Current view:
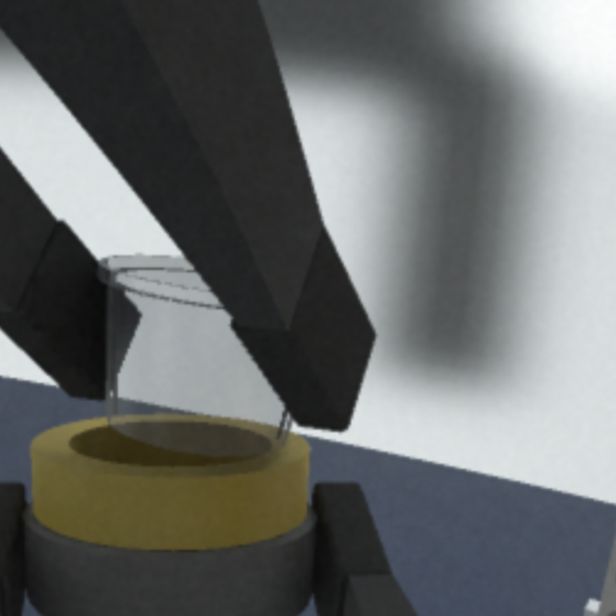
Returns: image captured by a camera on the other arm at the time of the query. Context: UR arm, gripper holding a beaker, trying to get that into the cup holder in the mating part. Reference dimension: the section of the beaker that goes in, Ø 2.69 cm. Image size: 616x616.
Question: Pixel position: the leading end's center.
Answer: (197, 425)
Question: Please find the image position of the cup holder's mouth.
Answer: (170, 441)
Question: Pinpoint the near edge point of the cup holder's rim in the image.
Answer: (168, 466)
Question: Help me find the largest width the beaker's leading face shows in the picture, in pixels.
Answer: 183
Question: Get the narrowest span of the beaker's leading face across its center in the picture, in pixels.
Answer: 52
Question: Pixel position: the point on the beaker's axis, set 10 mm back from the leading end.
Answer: (206, 359)
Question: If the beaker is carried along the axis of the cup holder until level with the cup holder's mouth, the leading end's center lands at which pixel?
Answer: (196, 445)
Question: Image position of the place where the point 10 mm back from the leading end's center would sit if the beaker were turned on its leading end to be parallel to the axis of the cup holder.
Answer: (198, 357)
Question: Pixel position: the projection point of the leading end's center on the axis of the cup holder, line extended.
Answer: (170, 421)
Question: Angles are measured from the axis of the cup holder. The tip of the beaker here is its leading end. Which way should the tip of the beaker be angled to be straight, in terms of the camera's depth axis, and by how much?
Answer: Toward the camera, 5°
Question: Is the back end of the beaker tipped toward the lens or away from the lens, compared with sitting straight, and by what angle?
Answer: Toward the lens, 5°
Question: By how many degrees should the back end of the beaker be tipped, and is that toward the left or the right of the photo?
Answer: 7°, toward the left.
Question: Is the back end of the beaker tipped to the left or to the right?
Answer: right
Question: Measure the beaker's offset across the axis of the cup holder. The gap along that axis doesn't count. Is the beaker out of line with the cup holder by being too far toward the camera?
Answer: Yes
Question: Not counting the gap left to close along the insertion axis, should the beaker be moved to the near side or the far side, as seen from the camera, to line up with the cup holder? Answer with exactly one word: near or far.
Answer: far
